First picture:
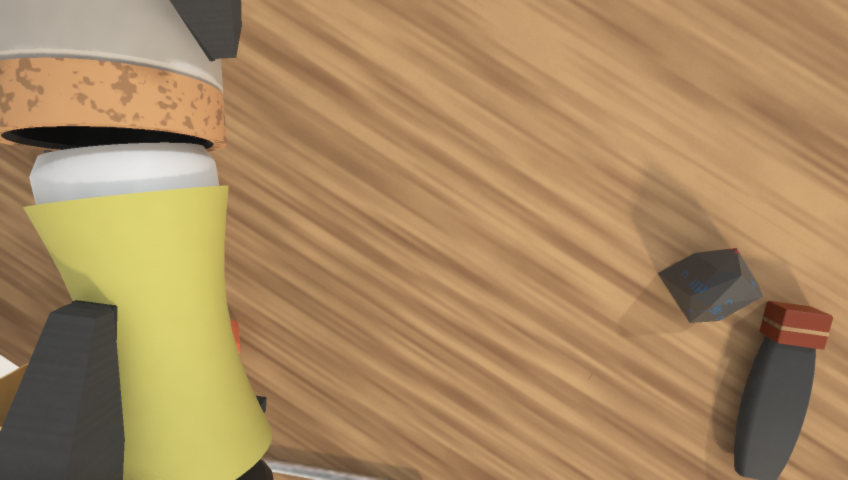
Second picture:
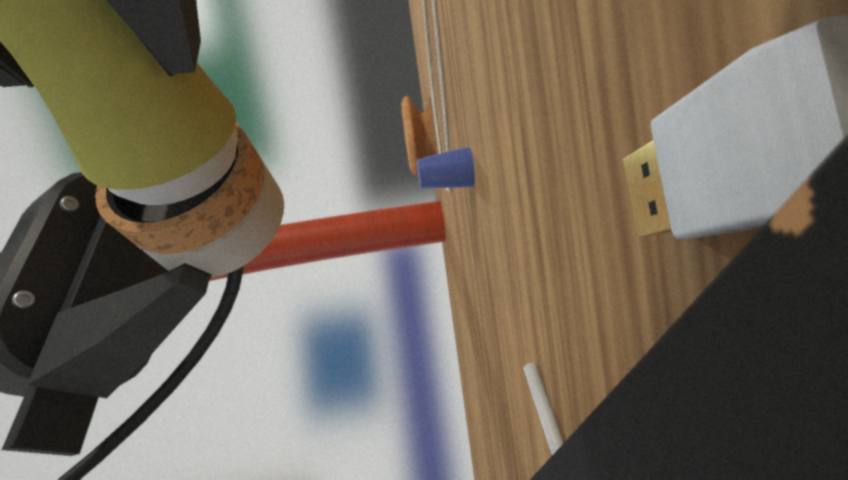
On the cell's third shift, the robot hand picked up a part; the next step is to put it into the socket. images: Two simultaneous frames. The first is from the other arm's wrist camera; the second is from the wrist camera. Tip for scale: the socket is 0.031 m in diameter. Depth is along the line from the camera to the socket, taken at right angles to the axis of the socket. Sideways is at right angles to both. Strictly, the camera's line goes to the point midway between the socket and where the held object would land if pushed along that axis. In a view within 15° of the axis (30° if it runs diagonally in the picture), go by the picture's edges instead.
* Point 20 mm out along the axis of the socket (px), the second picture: (114, 102)
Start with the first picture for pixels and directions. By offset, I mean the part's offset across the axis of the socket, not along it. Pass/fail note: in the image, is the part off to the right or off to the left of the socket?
Off to the right
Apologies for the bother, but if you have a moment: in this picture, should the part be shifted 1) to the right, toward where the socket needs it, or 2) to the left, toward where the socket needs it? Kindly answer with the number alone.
2
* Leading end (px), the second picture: (178, 161)
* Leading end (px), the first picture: (127, 152)
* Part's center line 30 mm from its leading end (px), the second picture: (98, 43)
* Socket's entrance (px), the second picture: (172, 166)
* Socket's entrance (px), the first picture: (118, 142)
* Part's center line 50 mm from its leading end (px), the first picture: (176, 392)
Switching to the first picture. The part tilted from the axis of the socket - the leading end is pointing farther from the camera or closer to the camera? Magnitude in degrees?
Closer, 1 deg
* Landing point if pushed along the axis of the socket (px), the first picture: (126, 144)
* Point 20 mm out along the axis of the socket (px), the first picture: (127, 247)
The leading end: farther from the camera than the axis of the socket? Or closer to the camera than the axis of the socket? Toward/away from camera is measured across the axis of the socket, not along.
Farther
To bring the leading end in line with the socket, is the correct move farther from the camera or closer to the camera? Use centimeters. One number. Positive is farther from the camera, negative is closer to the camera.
-0.22
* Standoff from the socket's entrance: 0.16 cm
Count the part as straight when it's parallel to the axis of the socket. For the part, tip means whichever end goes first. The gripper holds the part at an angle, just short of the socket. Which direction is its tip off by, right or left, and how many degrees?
Left, 6 degrees
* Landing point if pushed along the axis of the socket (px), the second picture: (182, 166)
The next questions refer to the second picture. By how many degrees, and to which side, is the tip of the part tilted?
6° to the left
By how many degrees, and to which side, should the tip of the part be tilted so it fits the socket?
6° to the right
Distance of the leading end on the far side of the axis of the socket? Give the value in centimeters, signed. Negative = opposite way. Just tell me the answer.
-0.19
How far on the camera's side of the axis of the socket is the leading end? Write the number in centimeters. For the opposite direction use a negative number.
0.19
